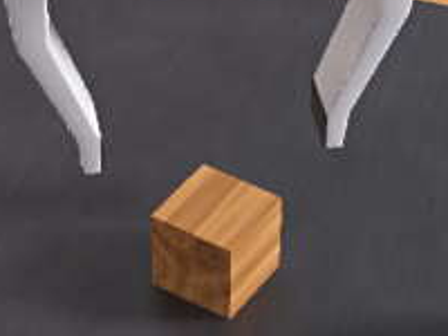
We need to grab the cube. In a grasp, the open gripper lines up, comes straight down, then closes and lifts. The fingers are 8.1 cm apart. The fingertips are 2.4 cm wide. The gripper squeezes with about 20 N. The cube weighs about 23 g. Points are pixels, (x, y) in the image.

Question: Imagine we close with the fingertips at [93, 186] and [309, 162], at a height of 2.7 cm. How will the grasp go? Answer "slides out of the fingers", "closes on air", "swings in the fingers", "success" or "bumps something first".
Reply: slides out of the fingers
